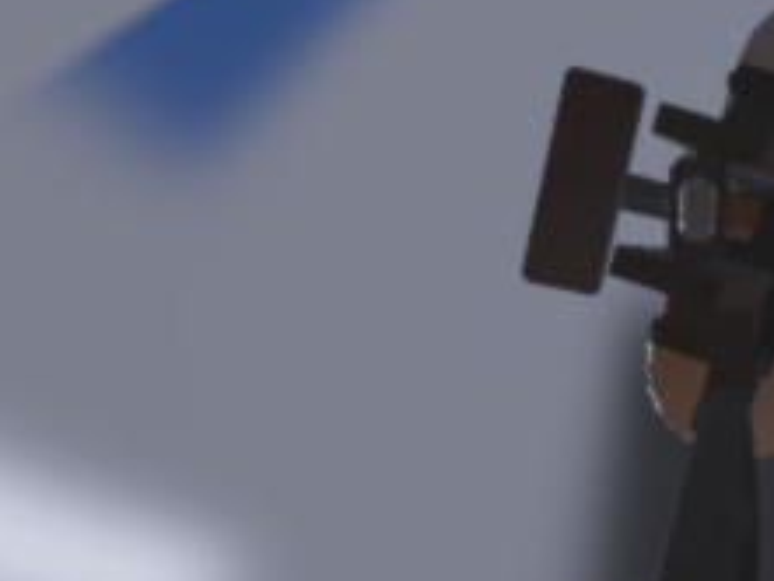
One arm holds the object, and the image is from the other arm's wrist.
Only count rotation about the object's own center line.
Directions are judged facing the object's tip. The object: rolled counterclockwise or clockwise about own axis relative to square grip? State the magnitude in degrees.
counterclockwise, 15°
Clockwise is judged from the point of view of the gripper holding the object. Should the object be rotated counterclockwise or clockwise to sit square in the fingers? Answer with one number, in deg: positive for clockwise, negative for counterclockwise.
-15
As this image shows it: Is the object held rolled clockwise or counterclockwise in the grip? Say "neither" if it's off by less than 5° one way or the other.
counterclockwise
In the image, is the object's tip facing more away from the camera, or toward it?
toward
